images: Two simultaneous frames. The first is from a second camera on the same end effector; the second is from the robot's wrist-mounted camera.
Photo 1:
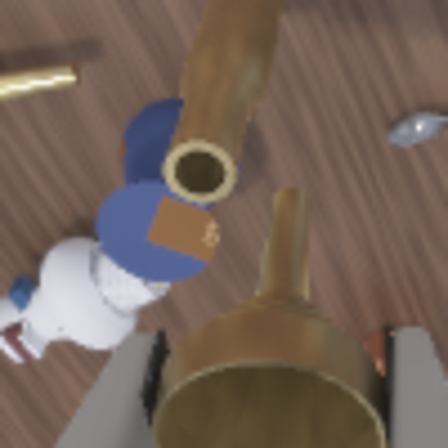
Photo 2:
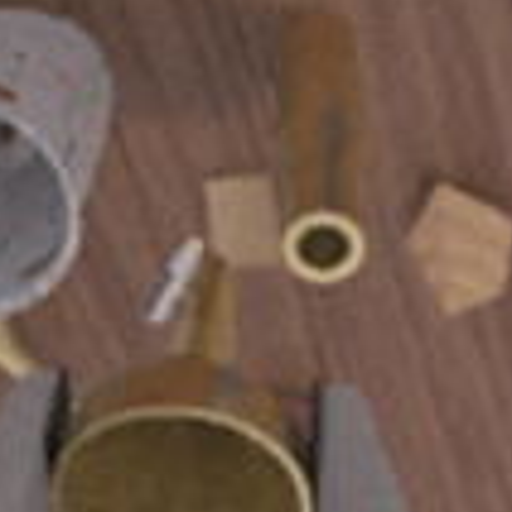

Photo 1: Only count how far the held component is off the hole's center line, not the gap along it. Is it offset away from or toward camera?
Toward

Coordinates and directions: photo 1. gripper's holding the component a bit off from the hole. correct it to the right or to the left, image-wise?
to the left

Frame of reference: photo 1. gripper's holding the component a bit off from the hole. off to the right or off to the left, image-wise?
to the right

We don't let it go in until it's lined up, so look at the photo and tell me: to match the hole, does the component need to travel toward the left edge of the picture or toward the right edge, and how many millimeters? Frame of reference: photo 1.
Toward the left edge, 19 mm
